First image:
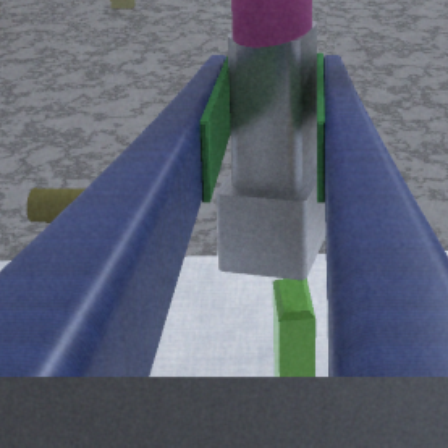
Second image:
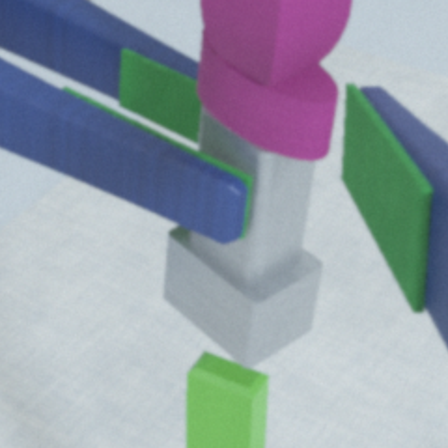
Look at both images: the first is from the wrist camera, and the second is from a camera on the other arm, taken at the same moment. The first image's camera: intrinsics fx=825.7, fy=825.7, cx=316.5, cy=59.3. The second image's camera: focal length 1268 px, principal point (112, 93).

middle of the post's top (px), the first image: (293, 294)
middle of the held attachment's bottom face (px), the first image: (277, 247)
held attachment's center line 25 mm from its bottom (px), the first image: (275, 134)
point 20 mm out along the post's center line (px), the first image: (292, 211)
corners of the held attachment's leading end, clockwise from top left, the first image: (252, 217), (331, 225), (306, 281), (216, 272)
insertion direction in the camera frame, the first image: [0.00, 0.94, 0.33]
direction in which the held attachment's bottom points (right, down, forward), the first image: [0.00, 0.97, 0.26]
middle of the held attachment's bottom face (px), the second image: (236, 313)
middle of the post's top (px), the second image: (228, 369)
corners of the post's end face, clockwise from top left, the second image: (207, 351), (261, 372), (249, 388), (195, 367)
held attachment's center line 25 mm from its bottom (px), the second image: (248, 213)
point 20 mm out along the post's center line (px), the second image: (230, 291)
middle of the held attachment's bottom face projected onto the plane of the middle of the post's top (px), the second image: (234, 359)
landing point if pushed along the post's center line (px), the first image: (277, 295)

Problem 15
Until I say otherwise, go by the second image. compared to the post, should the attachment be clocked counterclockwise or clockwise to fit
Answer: counterclockwise

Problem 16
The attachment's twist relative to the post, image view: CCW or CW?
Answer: CW

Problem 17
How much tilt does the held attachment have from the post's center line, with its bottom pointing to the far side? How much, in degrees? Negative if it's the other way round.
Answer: 2

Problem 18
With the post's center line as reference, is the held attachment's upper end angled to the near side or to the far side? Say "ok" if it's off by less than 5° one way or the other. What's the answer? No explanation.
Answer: ok

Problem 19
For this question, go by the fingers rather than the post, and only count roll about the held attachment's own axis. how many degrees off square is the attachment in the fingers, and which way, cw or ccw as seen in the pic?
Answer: 12° cw

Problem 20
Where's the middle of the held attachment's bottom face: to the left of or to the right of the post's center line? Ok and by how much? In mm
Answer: 1.3 mm right

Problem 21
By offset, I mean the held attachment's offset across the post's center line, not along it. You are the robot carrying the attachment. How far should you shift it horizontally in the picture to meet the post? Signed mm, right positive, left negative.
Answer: -1.3 mm

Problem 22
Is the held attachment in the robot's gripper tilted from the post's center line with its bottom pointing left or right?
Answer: left

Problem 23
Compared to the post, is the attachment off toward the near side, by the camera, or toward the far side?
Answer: Toward the far side, 3.1 mm.

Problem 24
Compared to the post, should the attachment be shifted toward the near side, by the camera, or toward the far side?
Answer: Toward the near side, 3.1 mm.
